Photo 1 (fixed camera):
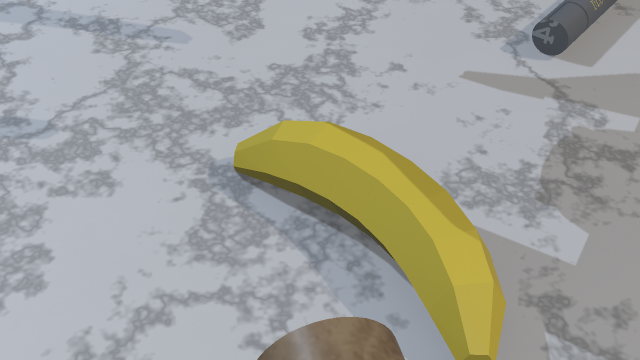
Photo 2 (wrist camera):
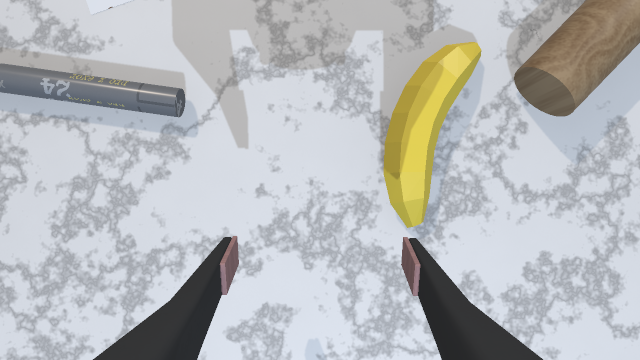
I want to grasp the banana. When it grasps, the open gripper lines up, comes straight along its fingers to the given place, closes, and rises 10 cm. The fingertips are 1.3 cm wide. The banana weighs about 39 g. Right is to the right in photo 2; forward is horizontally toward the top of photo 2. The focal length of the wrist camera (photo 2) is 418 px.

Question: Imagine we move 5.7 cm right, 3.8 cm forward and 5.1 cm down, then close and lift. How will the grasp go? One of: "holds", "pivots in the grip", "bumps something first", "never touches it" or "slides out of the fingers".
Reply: holds

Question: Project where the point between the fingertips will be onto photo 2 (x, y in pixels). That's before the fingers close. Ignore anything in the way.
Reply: [424, 169]

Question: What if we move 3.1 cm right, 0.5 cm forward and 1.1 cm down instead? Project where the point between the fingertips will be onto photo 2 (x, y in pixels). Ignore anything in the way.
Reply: [388, 235]

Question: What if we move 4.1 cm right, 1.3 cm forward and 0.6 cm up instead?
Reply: [420, 219]
